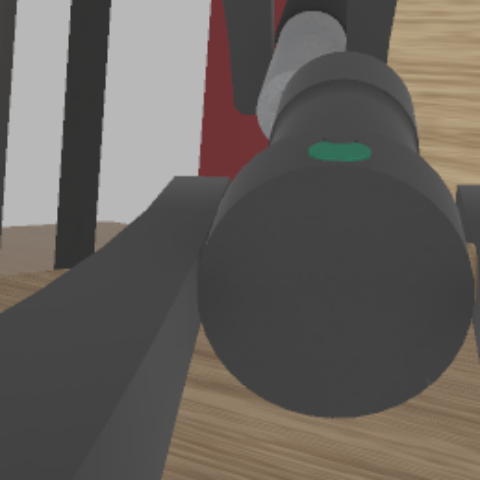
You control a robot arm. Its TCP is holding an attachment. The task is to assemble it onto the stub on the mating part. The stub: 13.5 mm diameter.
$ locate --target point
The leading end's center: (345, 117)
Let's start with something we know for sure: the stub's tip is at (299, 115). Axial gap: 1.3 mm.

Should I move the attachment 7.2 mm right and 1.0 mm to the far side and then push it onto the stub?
No. That move goes the wrong way. Move the attachment 7.2 mm left and 1.0 mm to the far side. Then guide it straight on.
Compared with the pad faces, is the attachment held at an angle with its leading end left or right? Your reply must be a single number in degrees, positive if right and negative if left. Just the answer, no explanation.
0
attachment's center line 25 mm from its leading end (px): (342, 169)
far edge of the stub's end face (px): (295, 144)
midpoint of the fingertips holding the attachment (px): (343, 198)
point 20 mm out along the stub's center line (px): (290, 156)
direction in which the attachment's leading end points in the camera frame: [0.03, -0.33, 0.94]
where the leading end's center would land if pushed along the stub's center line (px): (345, 115)
